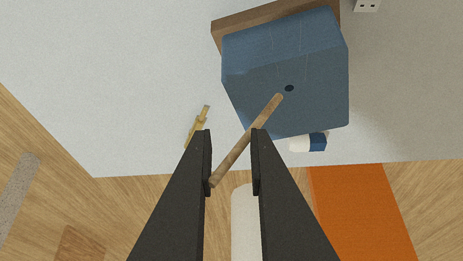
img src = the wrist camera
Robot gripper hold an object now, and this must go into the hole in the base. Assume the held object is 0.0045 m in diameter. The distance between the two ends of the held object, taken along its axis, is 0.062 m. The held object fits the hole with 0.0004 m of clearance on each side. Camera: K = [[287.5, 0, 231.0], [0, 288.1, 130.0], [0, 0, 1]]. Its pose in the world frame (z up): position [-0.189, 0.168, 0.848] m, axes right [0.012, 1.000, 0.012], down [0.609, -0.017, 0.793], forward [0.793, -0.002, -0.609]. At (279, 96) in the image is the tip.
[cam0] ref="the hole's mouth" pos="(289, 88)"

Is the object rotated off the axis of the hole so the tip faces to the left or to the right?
Right
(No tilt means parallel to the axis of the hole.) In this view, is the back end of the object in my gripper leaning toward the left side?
Yes
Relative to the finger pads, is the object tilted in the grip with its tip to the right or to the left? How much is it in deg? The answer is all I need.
Right, 33°
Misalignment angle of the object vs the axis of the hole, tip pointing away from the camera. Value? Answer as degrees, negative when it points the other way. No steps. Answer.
12
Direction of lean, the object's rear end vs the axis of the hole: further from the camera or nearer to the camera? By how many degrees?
Nearer, 12°
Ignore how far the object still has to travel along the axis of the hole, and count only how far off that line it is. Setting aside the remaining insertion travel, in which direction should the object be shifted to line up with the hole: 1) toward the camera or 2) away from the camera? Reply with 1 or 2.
2
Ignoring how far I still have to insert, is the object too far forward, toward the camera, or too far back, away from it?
It's too far forward.
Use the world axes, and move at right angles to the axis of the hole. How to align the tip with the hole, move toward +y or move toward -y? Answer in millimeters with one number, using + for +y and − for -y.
7.4
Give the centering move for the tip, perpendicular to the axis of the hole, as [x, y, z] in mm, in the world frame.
[5.5, 7.4, 0.0]
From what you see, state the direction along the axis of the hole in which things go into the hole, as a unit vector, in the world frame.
[0.00, 0.00, -1.00]
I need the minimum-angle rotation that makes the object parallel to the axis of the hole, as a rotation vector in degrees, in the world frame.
[-33, 3, 0]
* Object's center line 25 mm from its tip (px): (255, 126)
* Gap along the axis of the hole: 11.3 mm
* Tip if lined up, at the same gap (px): (292, 103)
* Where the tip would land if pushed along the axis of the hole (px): (277, 81)
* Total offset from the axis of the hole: 9.2 mm
